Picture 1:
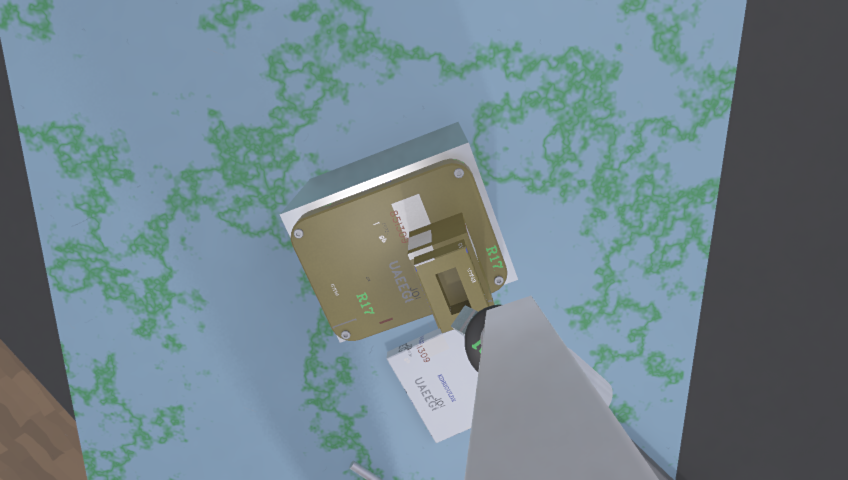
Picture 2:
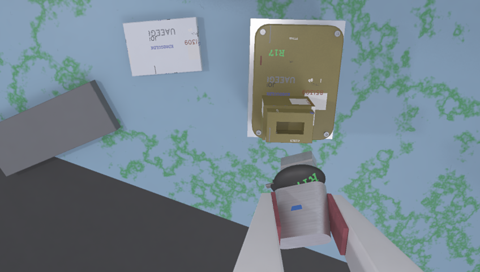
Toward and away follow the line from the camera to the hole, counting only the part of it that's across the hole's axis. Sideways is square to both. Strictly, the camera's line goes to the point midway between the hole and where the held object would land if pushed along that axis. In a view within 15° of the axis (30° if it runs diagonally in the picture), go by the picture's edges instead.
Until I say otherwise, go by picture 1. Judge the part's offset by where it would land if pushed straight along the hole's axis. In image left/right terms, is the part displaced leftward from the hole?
No
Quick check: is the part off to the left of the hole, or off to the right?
It's off to the right.
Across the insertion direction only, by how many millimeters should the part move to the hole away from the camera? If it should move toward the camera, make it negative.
+1.5 mm
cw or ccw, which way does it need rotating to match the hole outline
cw
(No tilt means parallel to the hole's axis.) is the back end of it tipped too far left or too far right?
right
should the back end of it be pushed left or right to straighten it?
left
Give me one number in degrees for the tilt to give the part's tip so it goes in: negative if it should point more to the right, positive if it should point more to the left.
-28°
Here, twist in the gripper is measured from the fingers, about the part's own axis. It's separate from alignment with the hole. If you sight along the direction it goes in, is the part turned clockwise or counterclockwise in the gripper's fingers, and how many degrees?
Counterclockwise, 28 degrees
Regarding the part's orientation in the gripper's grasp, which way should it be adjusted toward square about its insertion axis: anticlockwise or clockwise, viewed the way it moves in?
Clockwise
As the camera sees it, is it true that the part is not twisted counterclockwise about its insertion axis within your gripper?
No
